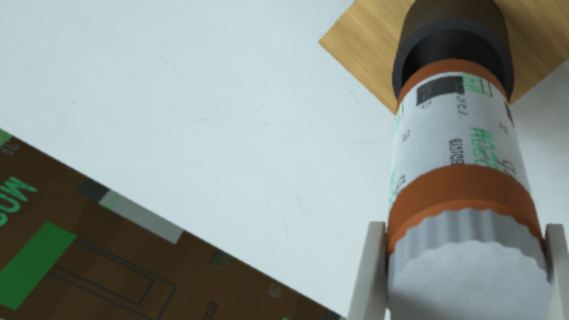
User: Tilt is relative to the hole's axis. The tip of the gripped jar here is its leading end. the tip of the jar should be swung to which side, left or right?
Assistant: right
